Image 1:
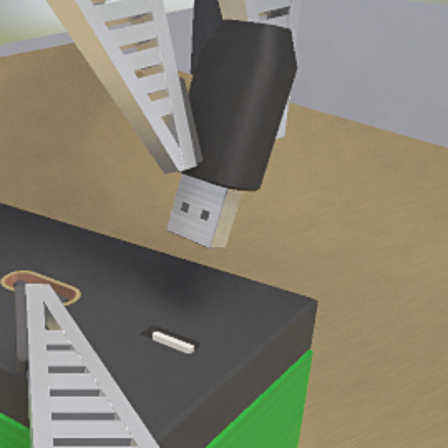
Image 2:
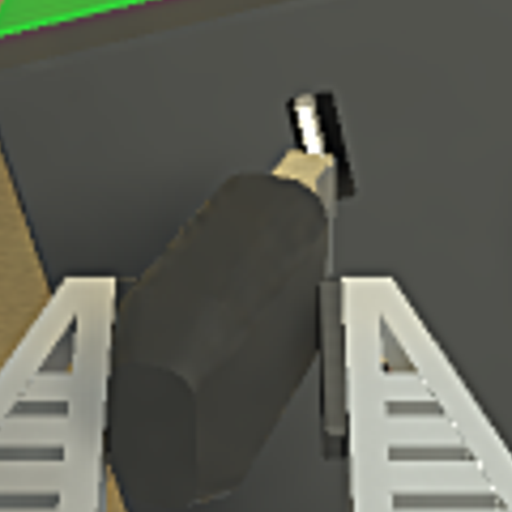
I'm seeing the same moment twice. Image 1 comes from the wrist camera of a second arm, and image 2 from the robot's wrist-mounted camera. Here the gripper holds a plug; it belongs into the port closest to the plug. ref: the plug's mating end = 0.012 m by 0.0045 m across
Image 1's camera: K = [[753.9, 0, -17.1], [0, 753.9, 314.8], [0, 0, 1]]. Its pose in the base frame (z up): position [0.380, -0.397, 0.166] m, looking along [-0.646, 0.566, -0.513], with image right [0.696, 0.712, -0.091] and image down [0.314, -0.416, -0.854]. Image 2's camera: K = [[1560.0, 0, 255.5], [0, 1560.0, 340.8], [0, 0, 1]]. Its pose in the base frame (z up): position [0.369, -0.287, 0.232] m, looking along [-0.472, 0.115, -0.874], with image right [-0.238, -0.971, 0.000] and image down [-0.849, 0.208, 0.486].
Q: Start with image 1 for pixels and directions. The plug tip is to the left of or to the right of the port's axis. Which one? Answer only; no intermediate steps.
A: right

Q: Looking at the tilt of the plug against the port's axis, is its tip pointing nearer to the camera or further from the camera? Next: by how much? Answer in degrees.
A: 14 degrees nearer

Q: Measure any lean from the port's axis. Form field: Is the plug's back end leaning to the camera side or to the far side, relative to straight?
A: The back end leans 14° to the far side.

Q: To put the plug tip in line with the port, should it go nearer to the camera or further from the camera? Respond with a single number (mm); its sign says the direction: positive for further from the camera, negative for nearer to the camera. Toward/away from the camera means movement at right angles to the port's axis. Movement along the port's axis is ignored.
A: 1

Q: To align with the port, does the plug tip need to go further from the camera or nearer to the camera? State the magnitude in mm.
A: 1 mm further

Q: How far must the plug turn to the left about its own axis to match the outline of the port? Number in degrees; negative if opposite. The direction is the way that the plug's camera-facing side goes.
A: -14
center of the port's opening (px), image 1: (170, 338)
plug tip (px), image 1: (194, 239)
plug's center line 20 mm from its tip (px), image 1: (224, 137)
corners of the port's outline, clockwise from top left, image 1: (139, 334), (152, 324), (203, 343), (189, 354)
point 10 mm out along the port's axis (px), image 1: (172, 298)
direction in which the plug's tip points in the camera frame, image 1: [-0.18, 0.92, 0.35]
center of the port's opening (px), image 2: (321, 149)
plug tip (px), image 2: (311, 212)
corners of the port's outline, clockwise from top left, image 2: (285, 100), (332, 89), (356, 196), (311, 206)
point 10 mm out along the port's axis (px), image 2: (325, 185)
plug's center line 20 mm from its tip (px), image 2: (242, 310)
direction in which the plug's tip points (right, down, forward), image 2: [0.32, -0.47, 0.82]
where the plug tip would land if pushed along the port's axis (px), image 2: (304, 118)
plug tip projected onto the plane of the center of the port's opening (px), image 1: (188, 342)
